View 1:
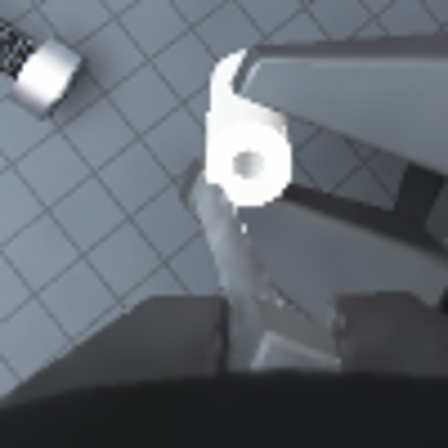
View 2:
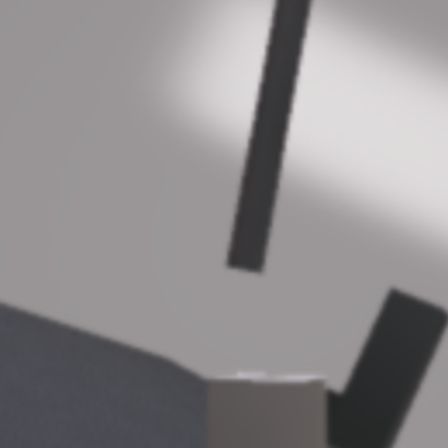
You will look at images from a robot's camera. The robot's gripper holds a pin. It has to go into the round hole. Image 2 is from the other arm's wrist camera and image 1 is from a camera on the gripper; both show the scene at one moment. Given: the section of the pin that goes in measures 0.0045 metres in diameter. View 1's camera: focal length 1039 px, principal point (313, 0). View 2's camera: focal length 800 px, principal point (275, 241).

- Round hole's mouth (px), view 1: (248, 164)
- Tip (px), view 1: (211, 197)
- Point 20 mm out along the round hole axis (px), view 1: (251, 214)
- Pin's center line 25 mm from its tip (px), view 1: (230, 245)
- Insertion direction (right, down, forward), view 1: [-0.08, -0.16, 0.98]
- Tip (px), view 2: (244, 270)
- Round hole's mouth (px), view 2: (267, 377)
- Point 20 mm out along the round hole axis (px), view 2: (269, 195)
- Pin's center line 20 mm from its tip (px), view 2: (274, 103)
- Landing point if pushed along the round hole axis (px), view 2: (242, 375)
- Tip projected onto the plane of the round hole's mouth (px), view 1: (213, 169)

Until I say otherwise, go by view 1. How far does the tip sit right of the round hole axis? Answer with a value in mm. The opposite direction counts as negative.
-5

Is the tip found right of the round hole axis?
No

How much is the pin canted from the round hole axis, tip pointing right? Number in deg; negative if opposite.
-6

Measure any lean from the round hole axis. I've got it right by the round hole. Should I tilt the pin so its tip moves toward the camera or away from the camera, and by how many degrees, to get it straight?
Tip toward the camera, 8°

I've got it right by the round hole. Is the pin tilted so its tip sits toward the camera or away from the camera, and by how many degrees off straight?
Tip away from the camera, 8°

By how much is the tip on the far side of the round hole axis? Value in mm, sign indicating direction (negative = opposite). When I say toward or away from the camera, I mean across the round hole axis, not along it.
1

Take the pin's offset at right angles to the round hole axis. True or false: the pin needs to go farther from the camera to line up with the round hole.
False

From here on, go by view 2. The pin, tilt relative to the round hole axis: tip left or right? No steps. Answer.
Left
